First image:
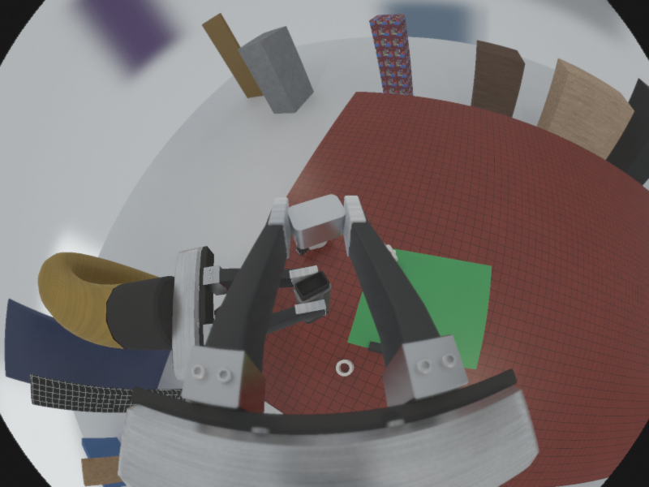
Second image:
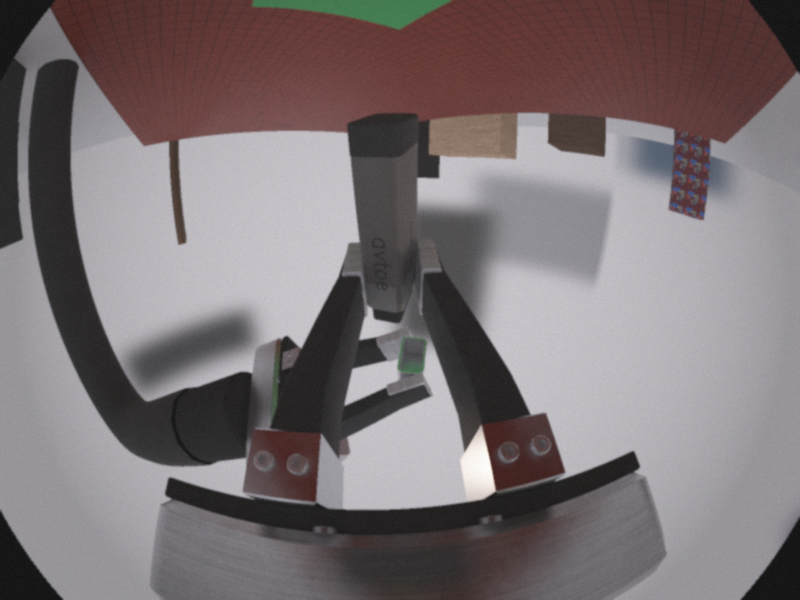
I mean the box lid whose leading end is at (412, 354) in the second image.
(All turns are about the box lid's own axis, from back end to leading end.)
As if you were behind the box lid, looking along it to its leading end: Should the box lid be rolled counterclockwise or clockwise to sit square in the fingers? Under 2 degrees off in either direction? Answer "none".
clockwise
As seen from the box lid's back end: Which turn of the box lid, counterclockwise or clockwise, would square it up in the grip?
clockwise
